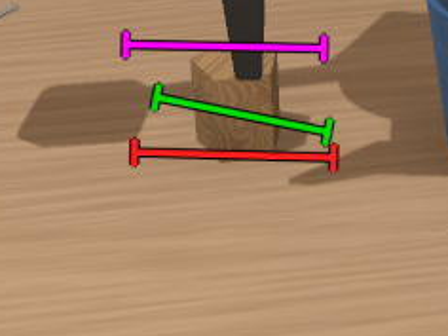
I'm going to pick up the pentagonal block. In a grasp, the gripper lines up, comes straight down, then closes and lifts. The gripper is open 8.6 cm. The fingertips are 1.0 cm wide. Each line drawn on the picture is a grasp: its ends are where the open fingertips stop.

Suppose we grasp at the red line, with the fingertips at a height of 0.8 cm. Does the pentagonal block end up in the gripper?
No
